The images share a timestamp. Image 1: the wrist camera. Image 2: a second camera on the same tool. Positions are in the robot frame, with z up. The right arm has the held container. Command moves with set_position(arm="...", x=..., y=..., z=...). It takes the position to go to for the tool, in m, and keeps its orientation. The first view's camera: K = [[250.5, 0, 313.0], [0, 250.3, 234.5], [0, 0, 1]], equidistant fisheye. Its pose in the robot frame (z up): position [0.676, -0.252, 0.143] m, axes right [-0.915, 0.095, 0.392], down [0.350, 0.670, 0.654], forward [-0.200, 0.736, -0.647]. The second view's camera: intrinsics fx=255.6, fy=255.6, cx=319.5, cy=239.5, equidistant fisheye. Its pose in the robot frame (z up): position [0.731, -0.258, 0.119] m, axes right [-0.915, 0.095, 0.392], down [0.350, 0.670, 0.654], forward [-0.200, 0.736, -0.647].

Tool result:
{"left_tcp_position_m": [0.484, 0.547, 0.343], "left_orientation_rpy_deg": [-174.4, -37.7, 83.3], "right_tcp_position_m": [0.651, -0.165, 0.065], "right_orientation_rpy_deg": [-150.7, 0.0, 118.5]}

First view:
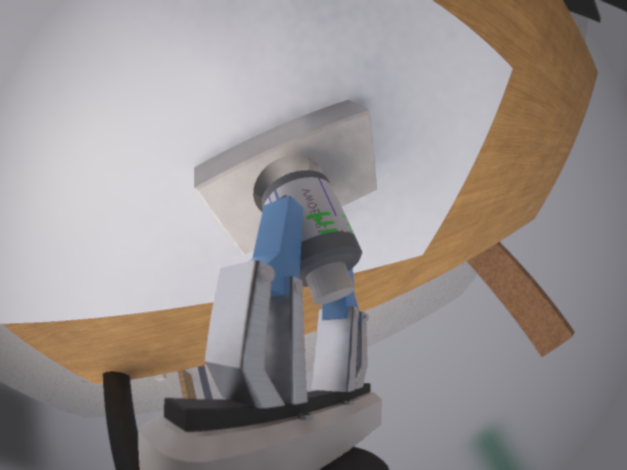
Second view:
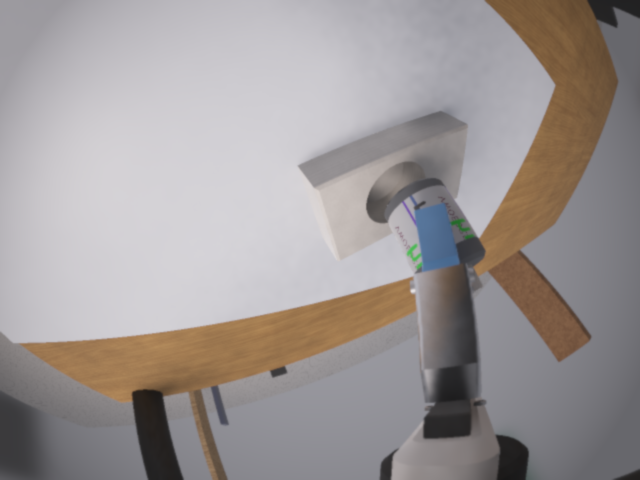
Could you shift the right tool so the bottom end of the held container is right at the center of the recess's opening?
set_position(arm="right", x=0.651, y=-0.158, z=0.051)
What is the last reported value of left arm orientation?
[-174.4, -37.7, 83.3]
